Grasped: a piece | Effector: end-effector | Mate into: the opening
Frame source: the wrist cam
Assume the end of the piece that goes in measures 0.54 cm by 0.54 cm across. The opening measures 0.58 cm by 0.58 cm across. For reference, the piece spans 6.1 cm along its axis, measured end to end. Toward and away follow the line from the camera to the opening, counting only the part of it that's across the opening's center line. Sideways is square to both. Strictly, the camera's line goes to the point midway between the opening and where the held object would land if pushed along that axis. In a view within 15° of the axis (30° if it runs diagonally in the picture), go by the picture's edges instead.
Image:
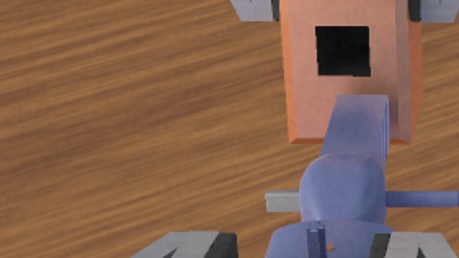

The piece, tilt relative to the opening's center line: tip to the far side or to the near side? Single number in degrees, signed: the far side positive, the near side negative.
-5
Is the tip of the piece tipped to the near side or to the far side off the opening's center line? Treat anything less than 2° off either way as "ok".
near side
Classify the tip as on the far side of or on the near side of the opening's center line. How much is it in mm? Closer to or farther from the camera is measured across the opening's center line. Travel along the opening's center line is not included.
far side, 5 mm
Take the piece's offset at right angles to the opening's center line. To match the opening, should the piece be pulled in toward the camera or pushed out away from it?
Pulled in
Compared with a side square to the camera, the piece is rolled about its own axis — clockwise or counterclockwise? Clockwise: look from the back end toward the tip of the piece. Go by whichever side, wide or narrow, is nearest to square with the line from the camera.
counterclockwise
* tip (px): [364, 115]
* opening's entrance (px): [343, 51]
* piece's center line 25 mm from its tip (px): [331, 251]
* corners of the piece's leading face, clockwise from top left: [338, 93], [388, 93], [390, 137], [341, 137]
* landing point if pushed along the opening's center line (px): [367, 108]
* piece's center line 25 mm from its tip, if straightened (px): [322, 224]
